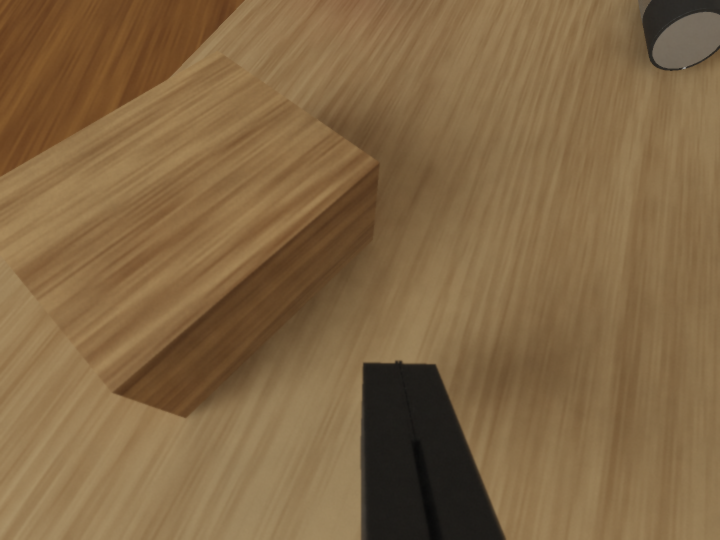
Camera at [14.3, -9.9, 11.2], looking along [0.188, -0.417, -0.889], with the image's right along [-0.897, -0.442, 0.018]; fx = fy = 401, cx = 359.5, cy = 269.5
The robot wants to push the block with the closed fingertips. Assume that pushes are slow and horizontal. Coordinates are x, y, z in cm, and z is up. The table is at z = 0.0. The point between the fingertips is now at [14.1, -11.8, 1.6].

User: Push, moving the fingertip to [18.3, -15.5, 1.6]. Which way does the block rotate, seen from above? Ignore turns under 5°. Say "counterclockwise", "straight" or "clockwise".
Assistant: counterclockwise

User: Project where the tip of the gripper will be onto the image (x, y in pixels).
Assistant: [317, 214]

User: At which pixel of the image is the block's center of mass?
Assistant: [202, 224]

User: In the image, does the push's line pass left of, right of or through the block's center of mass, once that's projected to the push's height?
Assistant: Right of it
